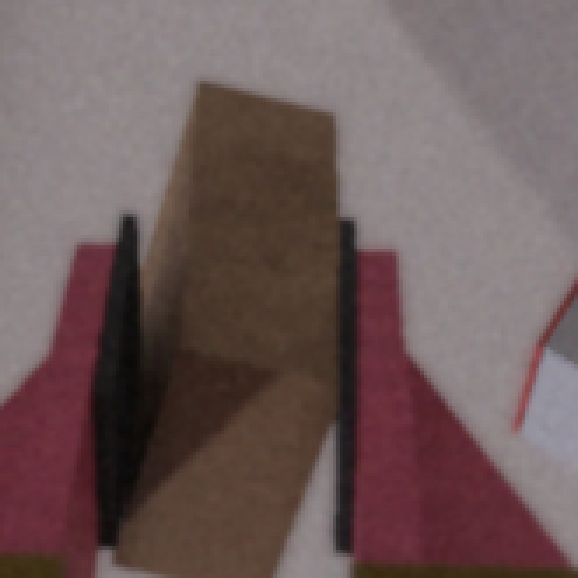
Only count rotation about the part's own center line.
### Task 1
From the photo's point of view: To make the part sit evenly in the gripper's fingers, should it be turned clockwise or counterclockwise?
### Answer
counterclockwise
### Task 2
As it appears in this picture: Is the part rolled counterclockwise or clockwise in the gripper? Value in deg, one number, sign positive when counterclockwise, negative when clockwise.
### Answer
-15
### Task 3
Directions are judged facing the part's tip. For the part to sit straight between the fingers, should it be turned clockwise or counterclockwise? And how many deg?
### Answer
clockwise, 15°
